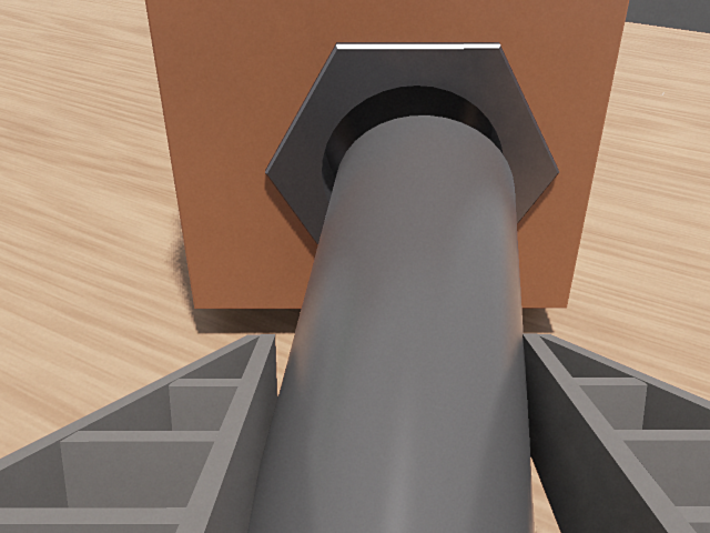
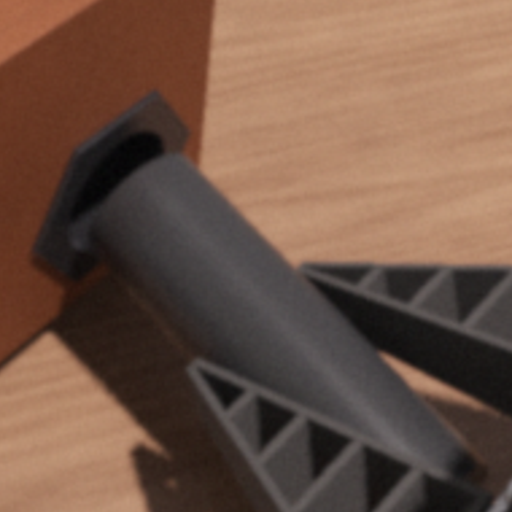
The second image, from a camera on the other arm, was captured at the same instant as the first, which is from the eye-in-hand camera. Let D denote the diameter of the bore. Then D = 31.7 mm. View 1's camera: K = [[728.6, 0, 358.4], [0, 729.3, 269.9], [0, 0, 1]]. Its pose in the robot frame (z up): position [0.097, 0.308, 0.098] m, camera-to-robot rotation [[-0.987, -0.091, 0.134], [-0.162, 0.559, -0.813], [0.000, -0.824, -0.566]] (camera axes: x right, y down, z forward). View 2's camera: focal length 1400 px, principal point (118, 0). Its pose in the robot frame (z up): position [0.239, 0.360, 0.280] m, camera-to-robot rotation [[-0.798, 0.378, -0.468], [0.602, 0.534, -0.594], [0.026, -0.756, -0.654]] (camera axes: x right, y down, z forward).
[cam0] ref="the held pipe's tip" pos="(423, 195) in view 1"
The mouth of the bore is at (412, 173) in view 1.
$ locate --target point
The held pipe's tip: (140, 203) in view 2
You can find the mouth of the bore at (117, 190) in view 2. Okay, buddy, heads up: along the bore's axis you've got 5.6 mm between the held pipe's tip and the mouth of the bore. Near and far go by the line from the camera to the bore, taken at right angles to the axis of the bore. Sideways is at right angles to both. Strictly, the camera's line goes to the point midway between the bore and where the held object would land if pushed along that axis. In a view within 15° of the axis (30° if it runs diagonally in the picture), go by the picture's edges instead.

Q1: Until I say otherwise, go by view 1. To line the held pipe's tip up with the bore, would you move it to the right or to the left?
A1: left
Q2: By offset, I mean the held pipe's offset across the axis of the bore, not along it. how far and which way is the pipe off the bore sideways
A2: 1 mm right
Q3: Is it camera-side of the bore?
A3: No.
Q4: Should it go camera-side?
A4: Yes.
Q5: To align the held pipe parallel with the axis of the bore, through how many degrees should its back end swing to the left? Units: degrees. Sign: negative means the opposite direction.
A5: -8
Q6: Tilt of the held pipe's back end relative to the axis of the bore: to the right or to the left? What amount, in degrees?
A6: 8° left
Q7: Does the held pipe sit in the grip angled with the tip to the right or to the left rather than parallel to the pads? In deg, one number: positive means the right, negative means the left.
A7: 7
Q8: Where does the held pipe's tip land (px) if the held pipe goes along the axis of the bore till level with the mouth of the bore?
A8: (421, 179)
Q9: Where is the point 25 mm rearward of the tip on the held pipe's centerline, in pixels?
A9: (413, 296)
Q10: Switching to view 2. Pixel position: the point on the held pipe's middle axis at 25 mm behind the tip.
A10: (212, 281)
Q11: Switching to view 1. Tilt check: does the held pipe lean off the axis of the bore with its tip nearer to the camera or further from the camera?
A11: nearer
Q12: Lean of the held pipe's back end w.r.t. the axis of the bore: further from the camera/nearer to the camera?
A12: further
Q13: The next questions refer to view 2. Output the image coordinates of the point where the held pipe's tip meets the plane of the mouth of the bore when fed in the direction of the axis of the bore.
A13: (122, 190)
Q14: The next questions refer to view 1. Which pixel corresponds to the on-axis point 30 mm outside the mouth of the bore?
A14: (426, 271)
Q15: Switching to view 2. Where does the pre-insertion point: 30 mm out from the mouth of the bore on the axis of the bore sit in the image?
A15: (218, 264)
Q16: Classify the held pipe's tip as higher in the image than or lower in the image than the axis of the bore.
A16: higher
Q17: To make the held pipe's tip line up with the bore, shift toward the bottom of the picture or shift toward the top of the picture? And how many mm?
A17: 1 mm down
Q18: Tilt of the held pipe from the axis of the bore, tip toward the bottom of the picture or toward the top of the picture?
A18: up
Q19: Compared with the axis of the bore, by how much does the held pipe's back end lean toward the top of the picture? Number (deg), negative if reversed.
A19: -10
